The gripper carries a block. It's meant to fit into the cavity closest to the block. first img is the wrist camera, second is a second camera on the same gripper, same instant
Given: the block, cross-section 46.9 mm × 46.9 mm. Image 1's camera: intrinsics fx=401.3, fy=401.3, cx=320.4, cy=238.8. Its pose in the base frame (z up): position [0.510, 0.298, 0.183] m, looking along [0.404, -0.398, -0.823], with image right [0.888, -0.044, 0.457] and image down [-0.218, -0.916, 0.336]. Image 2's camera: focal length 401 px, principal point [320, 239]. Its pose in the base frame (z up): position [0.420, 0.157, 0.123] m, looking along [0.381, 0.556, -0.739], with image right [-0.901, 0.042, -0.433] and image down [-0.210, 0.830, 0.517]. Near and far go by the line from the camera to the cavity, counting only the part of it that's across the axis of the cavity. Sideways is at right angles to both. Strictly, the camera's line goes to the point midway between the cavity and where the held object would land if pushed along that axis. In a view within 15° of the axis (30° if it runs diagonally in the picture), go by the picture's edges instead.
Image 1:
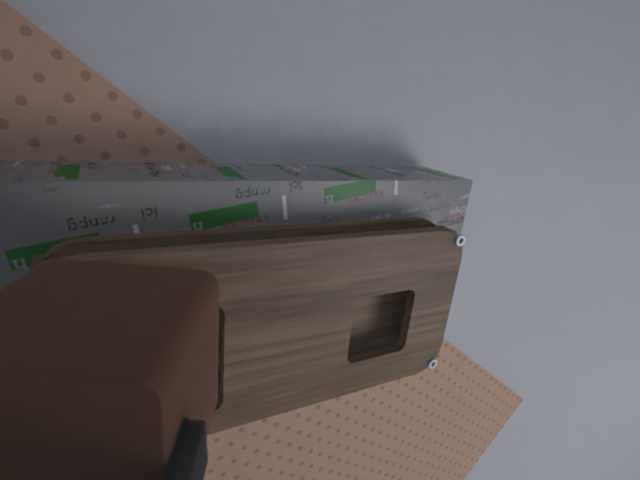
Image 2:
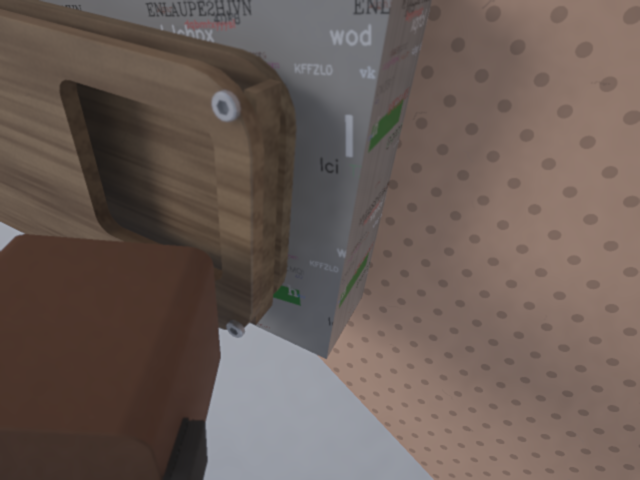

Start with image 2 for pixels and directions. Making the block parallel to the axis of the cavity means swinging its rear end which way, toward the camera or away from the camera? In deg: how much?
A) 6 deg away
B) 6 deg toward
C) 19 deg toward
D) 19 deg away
D

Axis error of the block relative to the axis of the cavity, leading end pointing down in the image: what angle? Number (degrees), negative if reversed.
-18

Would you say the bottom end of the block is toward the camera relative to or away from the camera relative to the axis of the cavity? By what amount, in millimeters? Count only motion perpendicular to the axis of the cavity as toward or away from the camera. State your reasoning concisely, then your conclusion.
Image 2: leading end at [129, 308], cavity at [144, 188]
Image 1: leading end at [134, 340], cavity at [155, 373]
Let g be the gap along the axis, d the offset away from image 2's camera, and s the offset downward in image 2
s ≈ 23.3 mm
In image 2 it looks 20.8 mm out along the axis: 0.83 g + 0.55 d - 0.07 s = 20.8
In image 1 it looks -10.5 mm out along the axis: 0.61 g - 0.49 d - 0.62 s = -10.5
Solving: g = 17.7 mm, d = 14.0 mm
=> away, 14.0 mm

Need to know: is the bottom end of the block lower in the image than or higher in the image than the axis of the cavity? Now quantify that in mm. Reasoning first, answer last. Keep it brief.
Leading end at [129, 308], cavity at [144, 188]
Gap along the axis ≈ 17.8 mm
Pushed straight in, it lands at [175, 270]
Its miss has a component of 85.0 px down in the image
Scale that way ≈ 3.64 px/mm
Offset = 85.0 / 3.64 = 23.4 mm
=> lower, 23.4 mm

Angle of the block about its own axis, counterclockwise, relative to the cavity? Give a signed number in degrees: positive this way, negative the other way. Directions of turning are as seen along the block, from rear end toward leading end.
0
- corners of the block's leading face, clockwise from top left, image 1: [36, 256], [219, 270], [217, 411], [58, 403]
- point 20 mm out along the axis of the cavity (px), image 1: [163, 413]
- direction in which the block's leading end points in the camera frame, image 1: [-0.03, -0.33, 0.94]
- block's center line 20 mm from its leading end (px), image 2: [96, 373]
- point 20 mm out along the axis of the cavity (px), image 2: [78, 225]
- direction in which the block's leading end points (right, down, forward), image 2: [0.00, -0.62, 0.79]
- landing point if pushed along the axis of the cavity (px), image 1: [130, 309]
